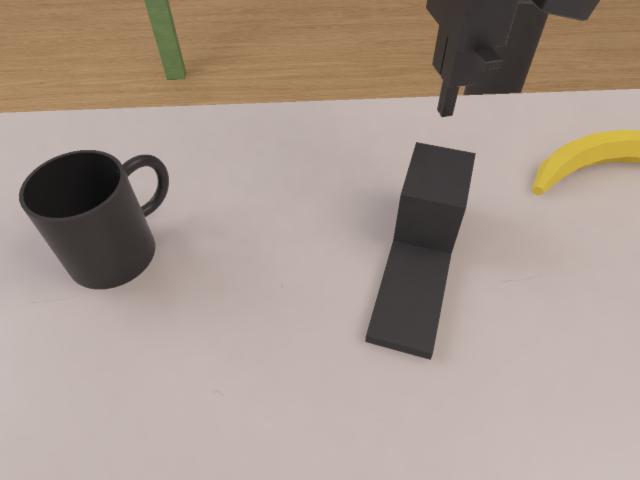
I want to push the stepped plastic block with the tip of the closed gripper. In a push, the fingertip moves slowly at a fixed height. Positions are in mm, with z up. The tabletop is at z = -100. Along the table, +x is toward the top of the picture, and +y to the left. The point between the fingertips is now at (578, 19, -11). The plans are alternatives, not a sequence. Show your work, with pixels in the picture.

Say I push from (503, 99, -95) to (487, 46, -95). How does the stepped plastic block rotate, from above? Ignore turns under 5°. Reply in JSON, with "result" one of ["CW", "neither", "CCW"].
Center of mass: (428, 218)
Path: (348, 248) to (412, 263)
Looking along the push, its line passes 34 mm right of the center of mass.
Pushing on the right turns it counterclockwise.
Answer: {"result": "CCW"}

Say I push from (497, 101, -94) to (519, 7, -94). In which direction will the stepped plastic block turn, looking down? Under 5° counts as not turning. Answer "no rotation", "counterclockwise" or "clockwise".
Center of mass: (428, 218)
Path: (346, 254) to (451, 232)
Looking along the push, its line passes 4 mm right of the center of mass.
The fingertip meets that side 31° from head-on, so it slides along it, and the force ends up right of the center of mass.
That turns it counterclockwise.
Answer: counterclockwise
